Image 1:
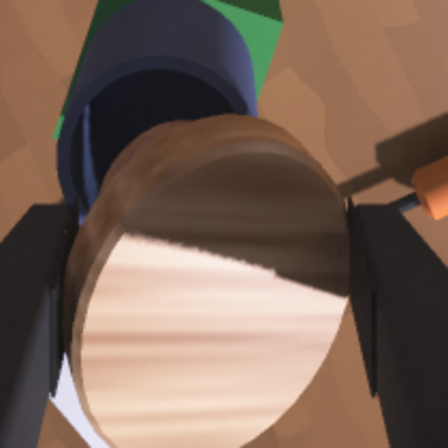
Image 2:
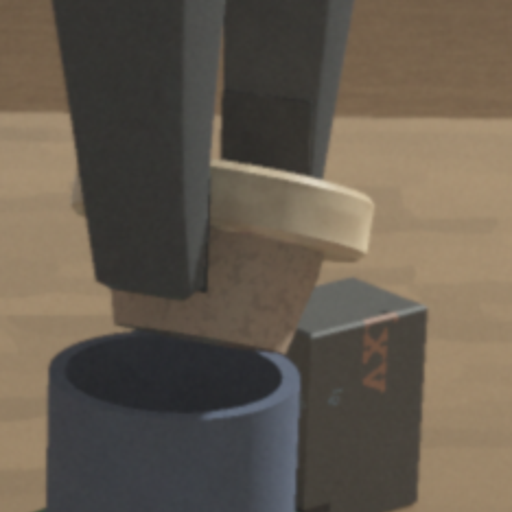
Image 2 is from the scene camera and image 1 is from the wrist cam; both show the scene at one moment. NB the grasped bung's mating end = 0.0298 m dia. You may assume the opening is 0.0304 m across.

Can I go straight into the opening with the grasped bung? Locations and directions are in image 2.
No. Swing the grasped bung's rear end 8° to the left and 22° toward the viewer, pivoting on its leading end. Move the grasped bung 3.4 mm to the left and 0.6 mm toward the viewer. Then push it straight in.
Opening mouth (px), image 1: [159, 158]
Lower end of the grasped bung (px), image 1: [167, 196]
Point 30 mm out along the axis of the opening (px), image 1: [142, 307]
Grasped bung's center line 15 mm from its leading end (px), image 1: [203, 261]
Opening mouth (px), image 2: [173, 372]
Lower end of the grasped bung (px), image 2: [198, 339]
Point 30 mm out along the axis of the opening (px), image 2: [179, 167]
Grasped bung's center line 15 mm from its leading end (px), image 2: [216, 233]
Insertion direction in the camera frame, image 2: [0.00, 0.96, 0.28]
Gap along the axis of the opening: 4.9 mm
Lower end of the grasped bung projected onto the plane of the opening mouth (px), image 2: [197, 372]
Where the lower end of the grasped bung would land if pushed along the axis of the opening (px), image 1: [169, 175]
